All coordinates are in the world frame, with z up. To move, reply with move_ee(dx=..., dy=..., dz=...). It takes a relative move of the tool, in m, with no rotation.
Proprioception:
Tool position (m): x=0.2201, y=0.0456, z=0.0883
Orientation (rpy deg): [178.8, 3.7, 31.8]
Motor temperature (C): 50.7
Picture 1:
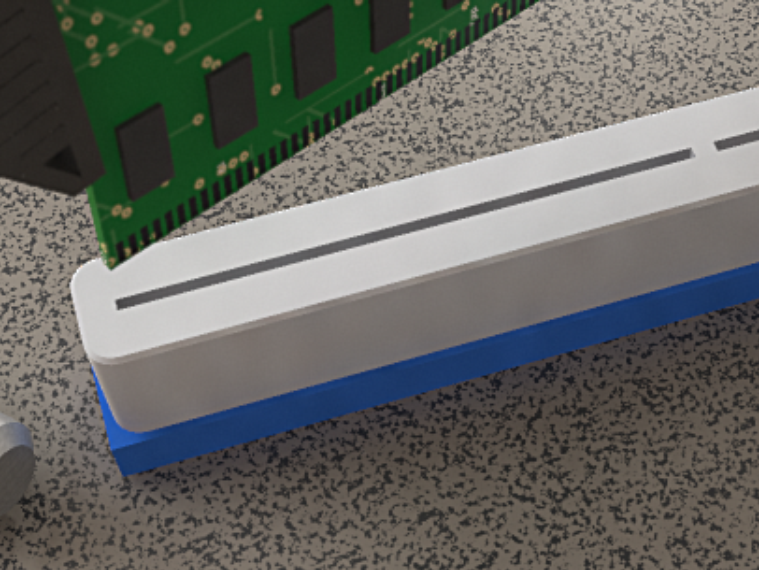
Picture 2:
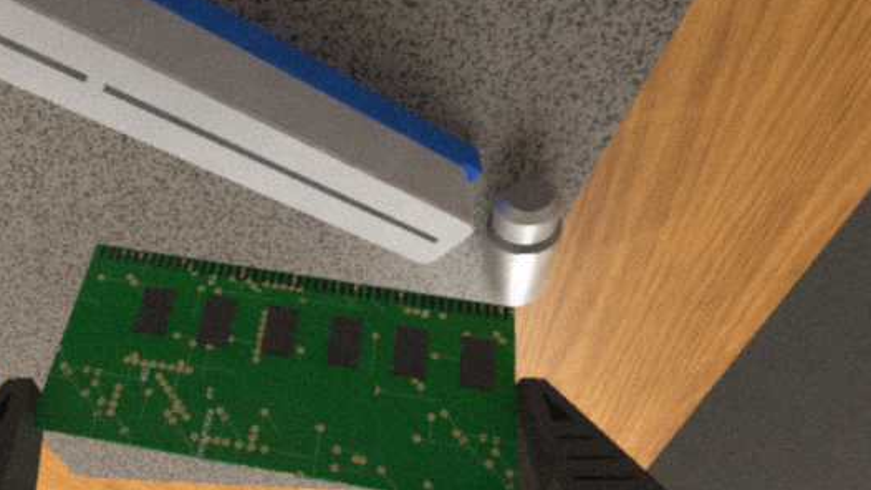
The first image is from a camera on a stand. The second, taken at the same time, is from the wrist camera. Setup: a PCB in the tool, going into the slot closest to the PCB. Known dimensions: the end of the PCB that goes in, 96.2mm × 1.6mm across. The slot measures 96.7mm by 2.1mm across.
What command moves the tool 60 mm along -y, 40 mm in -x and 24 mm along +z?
move_ee(dx=-0.0400, dy=-0.0600, dz=0.0240)

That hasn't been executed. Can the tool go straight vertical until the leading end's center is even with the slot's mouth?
move_ee(dx=0.0000, dy=0.0000, dz=-0.0303)
